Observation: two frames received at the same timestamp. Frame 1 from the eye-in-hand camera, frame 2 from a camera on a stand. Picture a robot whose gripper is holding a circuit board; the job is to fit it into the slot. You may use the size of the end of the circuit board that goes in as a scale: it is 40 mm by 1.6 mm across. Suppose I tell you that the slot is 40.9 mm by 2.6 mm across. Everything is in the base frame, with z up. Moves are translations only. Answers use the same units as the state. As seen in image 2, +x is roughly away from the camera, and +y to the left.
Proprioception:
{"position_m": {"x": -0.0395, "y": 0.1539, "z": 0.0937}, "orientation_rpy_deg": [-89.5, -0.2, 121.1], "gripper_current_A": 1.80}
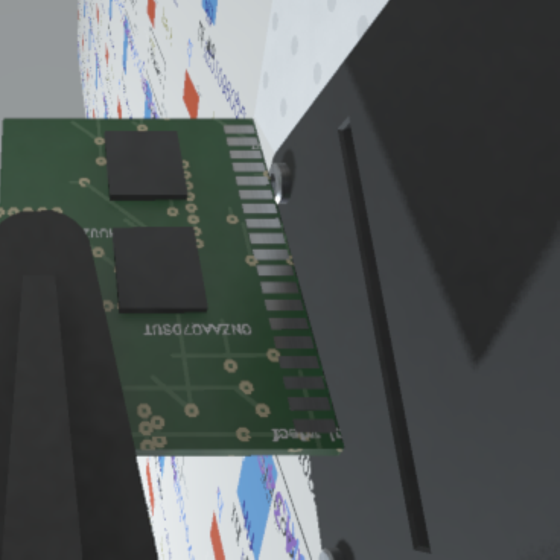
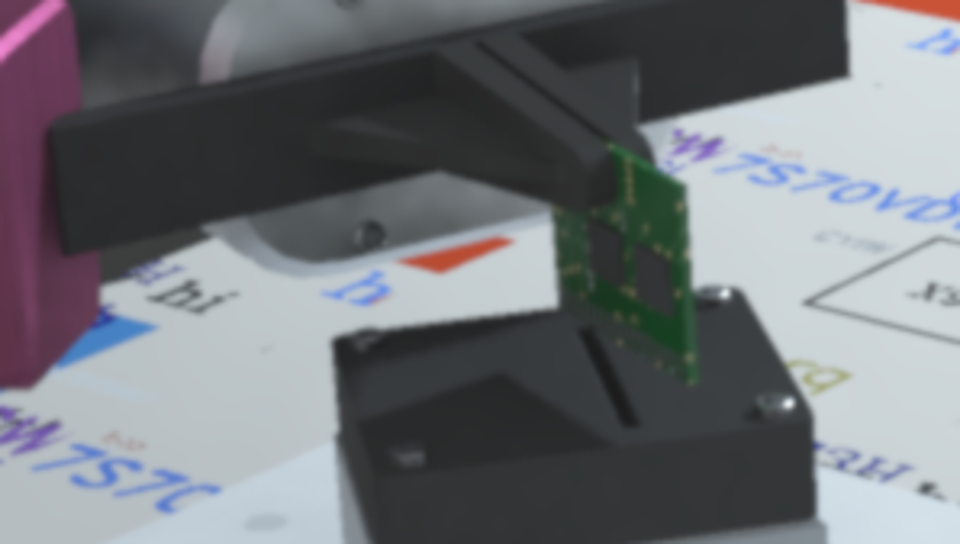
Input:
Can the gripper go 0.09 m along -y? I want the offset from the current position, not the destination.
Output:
{"x": 0.0000, "y": -0.0900, "z": 0.0000}
